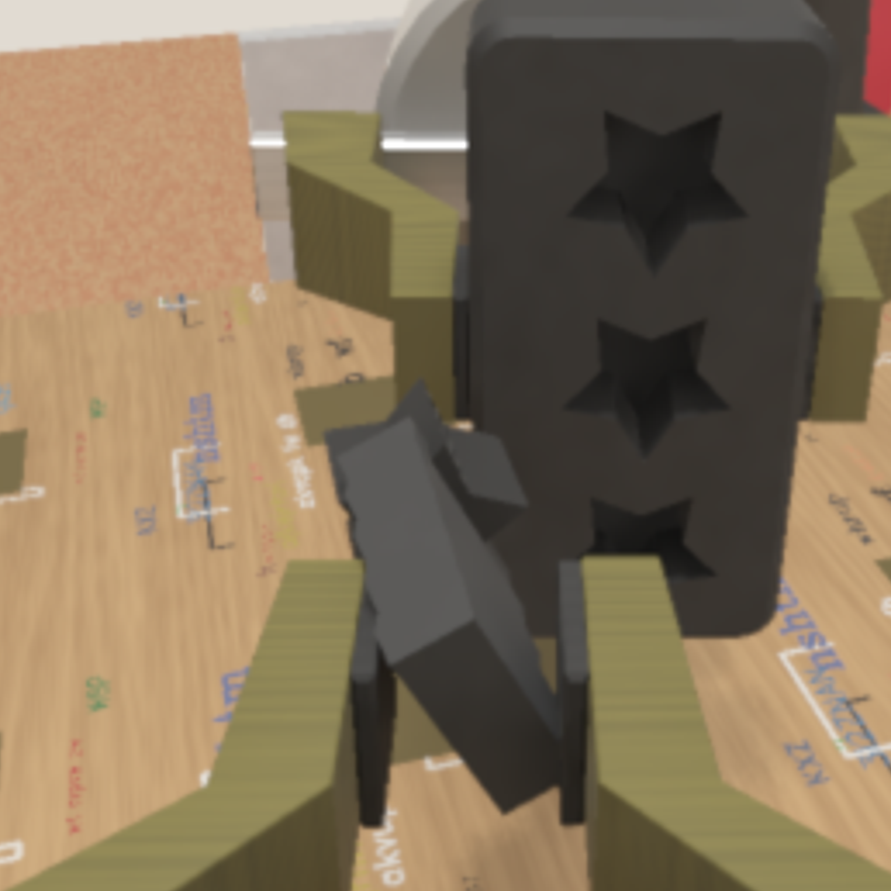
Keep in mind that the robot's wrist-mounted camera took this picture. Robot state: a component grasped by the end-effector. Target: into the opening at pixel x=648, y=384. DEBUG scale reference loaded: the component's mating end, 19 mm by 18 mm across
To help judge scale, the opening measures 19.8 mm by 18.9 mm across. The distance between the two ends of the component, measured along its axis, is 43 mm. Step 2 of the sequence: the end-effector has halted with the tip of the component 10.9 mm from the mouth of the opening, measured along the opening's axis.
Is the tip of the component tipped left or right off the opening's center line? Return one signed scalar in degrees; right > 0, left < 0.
-13
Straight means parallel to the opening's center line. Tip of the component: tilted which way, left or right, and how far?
13° to the left
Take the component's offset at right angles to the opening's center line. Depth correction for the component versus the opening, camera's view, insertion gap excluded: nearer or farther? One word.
nearer
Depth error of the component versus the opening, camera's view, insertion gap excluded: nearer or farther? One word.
farther
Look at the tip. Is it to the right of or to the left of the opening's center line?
Left
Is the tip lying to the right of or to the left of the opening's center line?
Left
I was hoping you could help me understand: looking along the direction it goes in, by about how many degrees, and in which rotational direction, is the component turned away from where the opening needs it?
26° counterclockwise
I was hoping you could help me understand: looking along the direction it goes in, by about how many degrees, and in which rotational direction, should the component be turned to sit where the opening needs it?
26° clockwise
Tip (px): [407, 456]
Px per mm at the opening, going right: 8.8
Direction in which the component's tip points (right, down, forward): [-0.25, -0.46, 0.85]
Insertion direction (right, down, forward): [-0.03, -0.48, 0.87]
